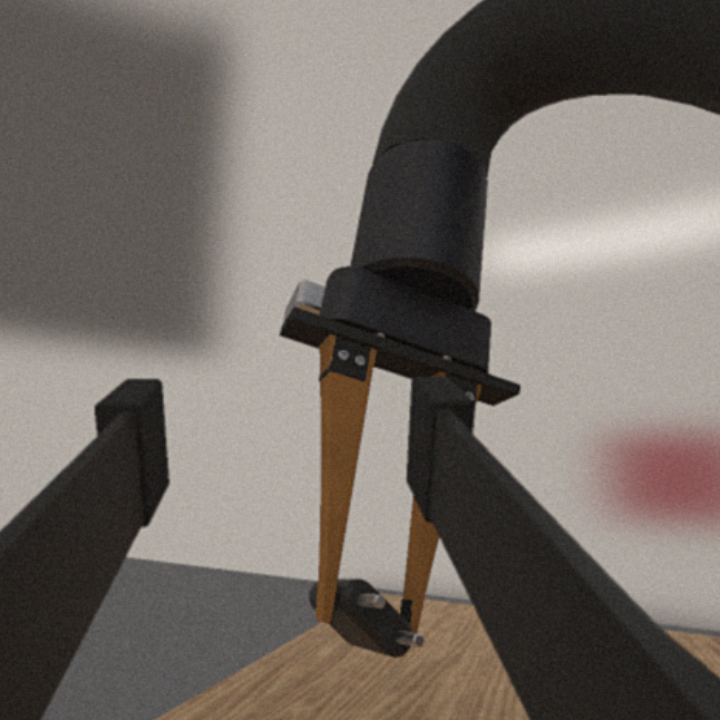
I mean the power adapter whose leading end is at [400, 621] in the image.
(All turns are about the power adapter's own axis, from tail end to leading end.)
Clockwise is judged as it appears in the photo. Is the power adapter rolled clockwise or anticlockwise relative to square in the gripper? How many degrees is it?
30.6° clockwise

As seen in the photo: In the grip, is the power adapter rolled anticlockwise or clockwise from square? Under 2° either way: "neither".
Clockwise

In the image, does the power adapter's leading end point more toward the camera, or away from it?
Toward

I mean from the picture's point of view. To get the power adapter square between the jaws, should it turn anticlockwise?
Yes
